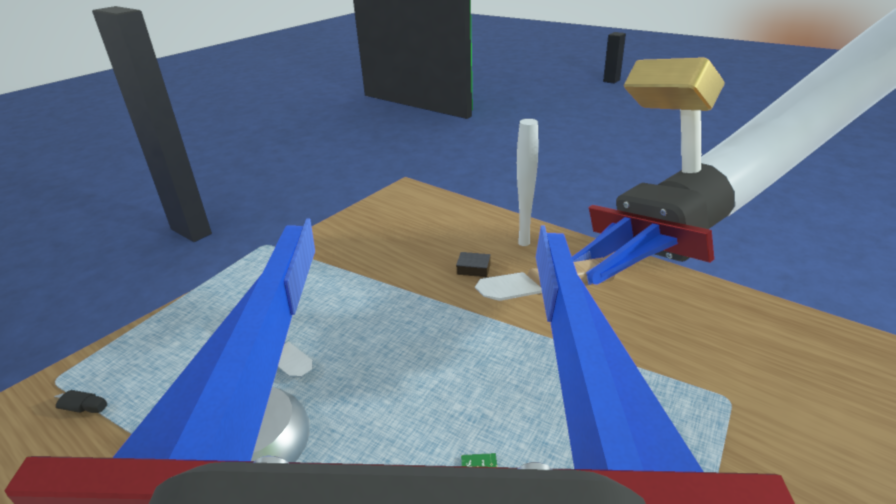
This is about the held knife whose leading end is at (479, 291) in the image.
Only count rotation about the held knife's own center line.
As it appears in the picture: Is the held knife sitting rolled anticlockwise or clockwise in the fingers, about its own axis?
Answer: Clockwise
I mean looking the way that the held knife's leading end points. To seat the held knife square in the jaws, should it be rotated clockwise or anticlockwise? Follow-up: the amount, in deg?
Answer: Clockwise, 15°
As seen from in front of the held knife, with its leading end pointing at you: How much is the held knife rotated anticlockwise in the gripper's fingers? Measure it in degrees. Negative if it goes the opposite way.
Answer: -15
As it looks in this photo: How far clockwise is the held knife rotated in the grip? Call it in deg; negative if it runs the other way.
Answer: 15
